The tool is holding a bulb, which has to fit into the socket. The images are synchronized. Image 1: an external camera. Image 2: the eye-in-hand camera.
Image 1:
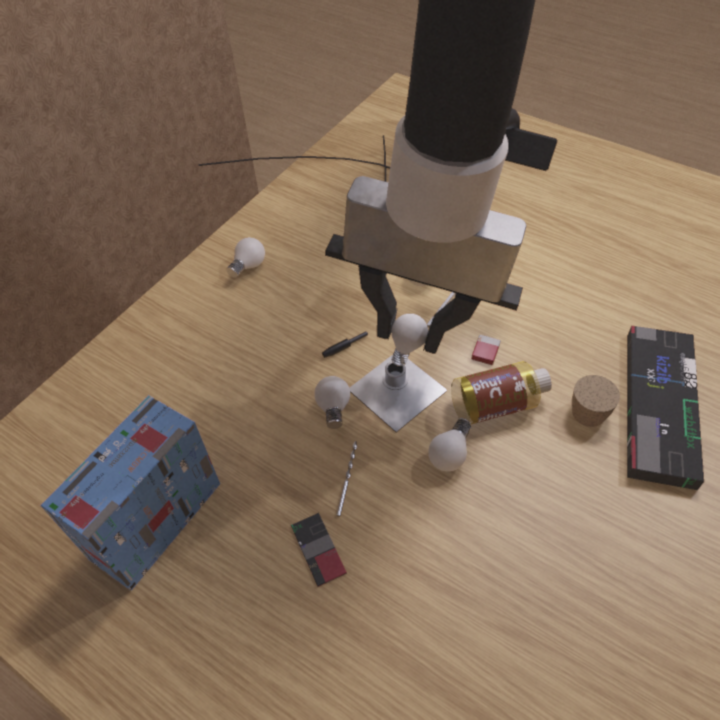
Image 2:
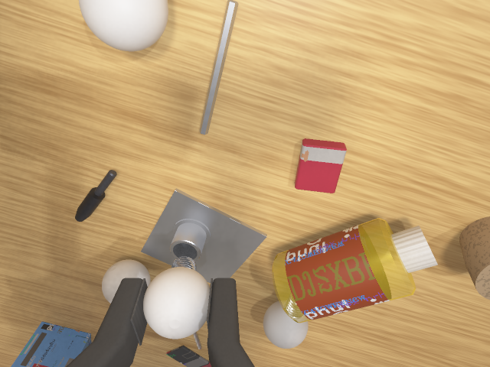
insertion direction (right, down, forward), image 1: [0.04, 0.61, 0.79]
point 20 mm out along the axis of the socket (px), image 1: (395,352)
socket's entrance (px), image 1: (395,368)
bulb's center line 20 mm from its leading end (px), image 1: (406,340)
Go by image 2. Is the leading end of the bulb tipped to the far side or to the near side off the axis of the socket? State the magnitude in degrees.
23° to the far side
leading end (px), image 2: (184,267)
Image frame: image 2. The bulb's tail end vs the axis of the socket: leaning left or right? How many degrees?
5° right
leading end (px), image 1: (398,361)
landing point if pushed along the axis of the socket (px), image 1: (398,369)
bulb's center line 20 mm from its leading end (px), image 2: (180,290)
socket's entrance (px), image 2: (185,252)
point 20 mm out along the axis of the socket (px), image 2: (173,284)
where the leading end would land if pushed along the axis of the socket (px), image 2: (189,252)
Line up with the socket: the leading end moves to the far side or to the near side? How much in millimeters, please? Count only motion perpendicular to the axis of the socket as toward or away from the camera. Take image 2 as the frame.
1 mm to the far side
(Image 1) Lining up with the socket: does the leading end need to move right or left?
left
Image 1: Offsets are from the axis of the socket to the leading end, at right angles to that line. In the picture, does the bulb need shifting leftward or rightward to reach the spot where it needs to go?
It needs shifting leftward.
